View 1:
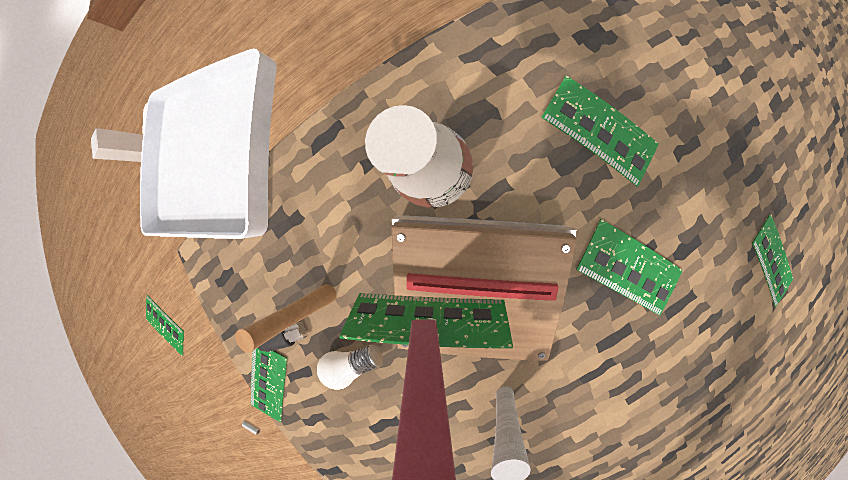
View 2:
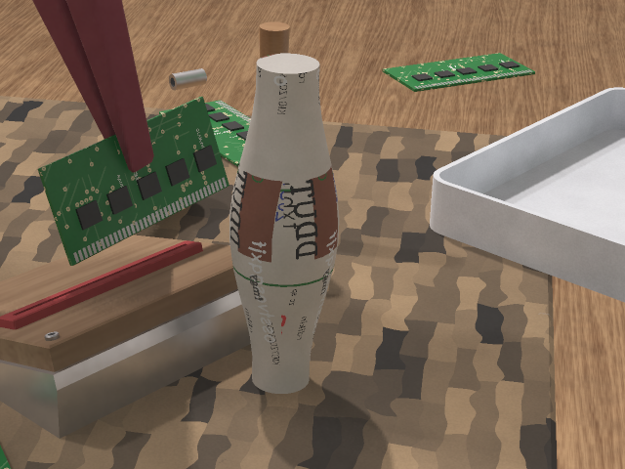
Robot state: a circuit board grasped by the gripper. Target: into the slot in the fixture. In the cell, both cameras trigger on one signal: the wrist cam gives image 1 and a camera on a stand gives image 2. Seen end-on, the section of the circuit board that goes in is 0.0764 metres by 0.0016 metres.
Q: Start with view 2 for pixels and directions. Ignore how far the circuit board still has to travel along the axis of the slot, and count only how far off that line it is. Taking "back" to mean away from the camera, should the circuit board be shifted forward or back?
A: forward
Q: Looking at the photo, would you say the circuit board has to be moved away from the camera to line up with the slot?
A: No
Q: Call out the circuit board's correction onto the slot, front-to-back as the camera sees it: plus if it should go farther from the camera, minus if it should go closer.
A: -16.7 mm
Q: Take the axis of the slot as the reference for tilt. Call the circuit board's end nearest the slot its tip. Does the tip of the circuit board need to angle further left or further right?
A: Further left
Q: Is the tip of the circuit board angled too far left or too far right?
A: Too far right
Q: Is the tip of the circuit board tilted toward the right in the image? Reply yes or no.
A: yes
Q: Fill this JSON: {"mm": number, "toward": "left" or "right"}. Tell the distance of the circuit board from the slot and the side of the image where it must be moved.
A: {"mm": 20.5, "toward": "left"}
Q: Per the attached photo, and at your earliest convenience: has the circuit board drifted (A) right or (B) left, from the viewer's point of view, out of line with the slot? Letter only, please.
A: A
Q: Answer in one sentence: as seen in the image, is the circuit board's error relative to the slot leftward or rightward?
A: Its error is rightward.
